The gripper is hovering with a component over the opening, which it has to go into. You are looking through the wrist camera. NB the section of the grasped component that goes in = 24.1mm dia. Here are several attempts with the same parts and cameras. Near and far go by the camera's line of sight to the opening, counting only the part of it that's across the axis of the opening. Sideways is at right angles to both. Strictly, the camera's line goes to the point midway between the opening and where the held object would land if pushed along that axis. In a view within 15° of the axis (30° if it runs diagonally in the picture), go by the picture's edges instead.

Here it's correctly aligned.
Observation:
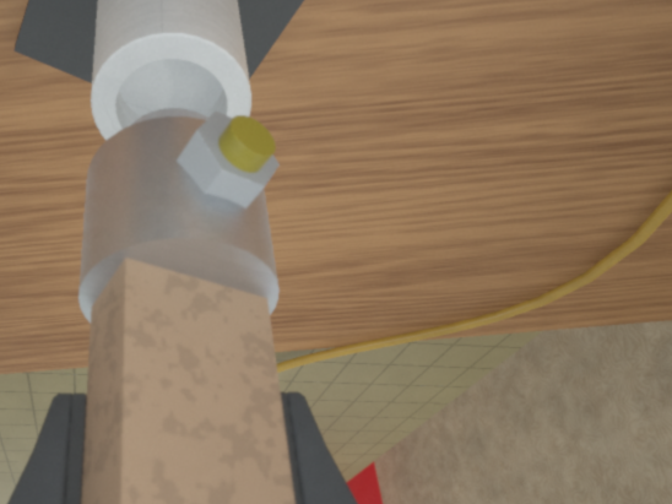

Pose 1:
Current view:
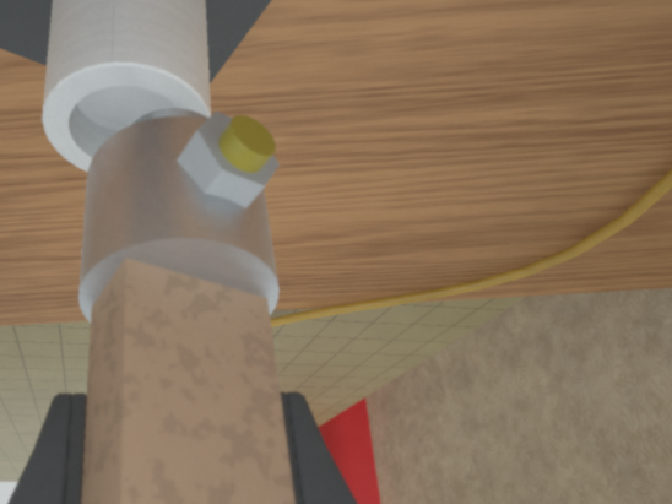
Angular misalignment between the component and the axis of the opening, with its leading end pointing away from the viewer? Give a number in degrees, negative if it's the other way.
8.8
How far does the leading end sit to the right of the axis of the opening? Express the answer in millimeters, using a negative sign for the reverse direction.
9.8
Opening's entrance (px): [128, 130]
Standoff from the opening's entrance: 5.7 mm

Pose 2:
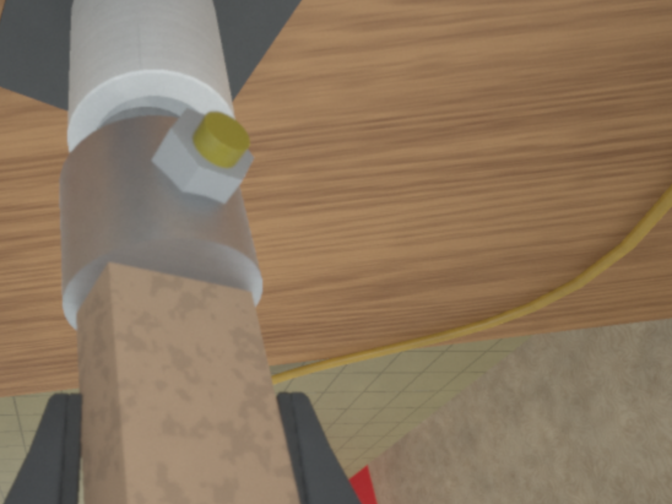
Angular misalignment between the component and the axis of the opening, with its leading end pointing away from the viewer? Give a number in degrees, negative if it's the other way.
-0.3
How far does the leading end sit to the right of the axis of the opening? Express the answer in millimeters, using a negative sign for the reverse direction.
-2.1
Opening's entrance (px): [153, 146]
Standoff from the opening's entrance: 1.6 mm

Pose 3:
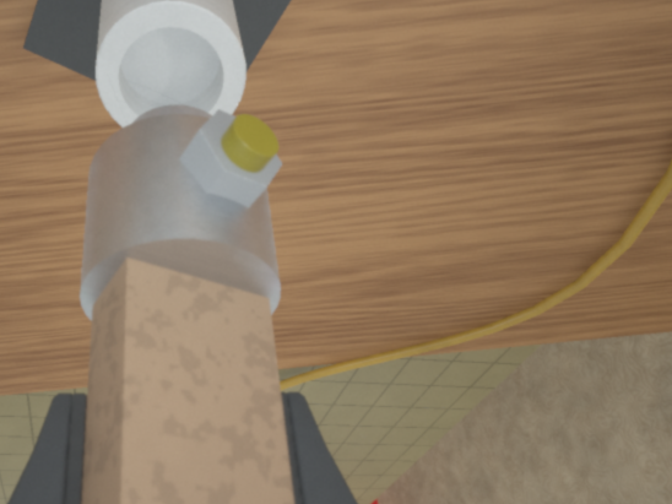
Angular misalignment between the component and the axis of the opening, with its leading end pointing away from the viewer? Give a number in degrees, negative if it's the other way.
-7.0
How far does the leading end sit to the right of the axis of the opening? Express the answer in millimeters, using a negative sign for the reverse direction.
0.1
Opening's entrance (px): [171, 80]
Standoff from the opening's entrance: 27.2 mm

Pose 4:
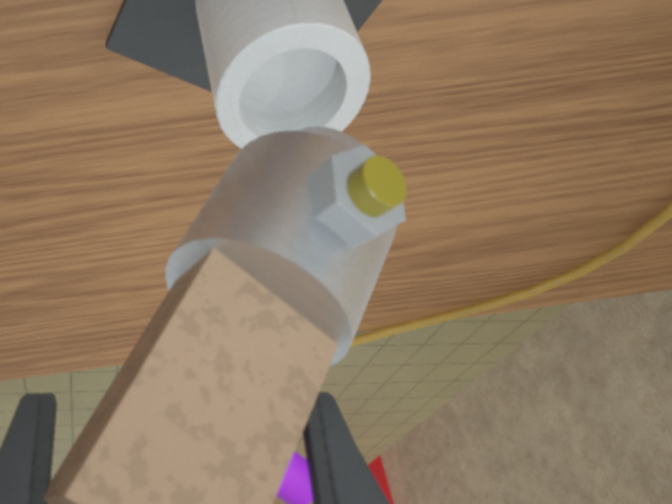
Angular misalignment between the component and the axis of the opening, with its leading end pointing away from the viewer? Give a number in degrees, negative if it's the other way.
14.0
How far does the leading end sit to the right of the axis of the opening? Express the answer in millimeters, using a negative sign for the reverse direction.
2.0
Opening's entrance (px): [292, 98]
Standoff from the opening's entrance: 25.4 mm

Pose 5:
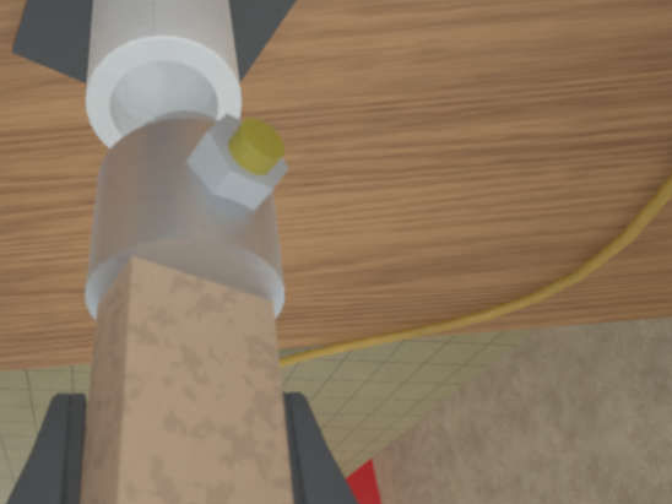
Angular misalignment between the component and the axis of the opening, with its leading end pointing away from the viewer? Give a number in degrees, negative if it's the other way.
0.8
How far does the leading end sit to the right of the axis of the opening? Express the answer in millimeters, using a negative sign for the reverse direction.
4.2
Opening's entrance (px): [164, 110]
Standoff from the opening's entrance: 17.3 mm

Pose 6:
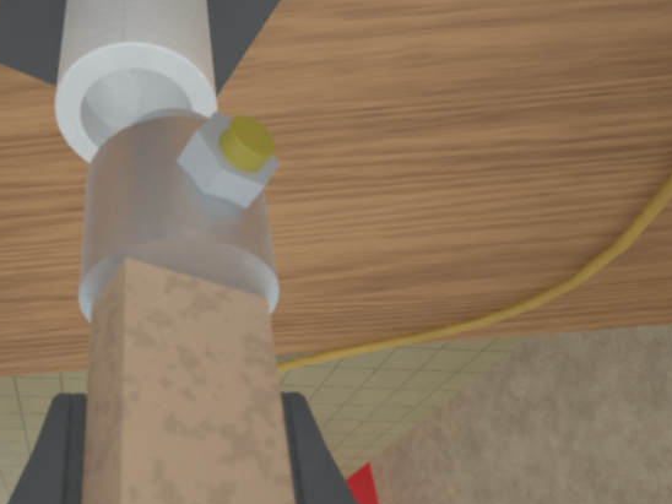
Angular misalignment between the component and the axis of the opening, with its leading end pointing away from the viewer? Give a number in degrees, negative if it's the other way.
0.0
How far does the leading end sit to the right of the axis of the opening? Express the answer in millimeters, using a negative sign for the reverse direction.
7.9
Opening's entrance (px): [137, 118]
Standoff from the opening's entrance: 11.7 mm

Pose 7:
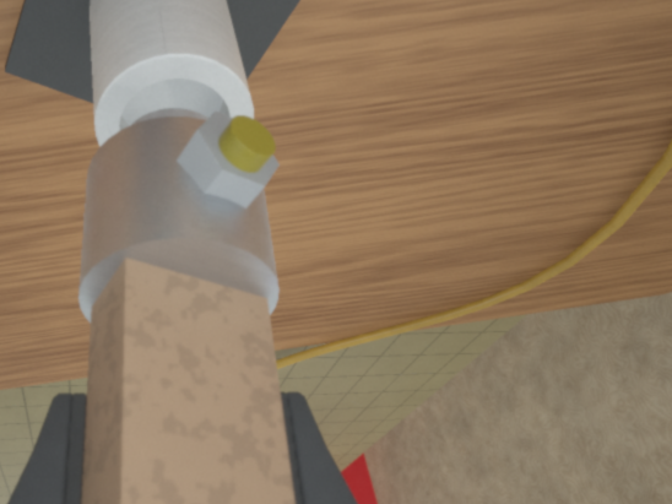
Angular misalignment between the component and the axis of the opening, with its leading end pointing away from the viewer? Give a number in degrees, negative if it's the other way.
0.7
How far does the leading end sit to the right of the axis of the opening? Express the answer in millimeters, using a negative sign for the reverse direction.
-1.2
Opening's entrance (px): [175, 127]
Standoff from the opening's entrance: 10.6 mm
